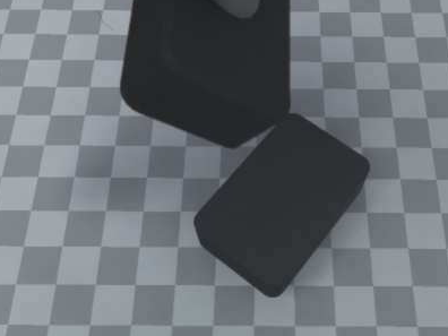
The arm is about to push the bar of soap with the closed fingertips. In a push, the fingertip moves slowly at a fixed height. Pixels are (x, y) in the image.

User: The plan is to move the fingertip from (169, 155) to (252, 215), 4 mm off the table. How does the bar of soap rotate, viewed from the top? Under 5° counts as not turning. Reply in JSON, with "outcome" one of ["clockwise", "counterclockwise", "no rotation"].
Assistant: {"outcome": "counterclockwise"}

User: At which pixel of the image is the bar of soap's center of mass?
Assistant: (283, 202)

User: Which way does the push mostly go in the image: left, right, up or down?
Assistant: right
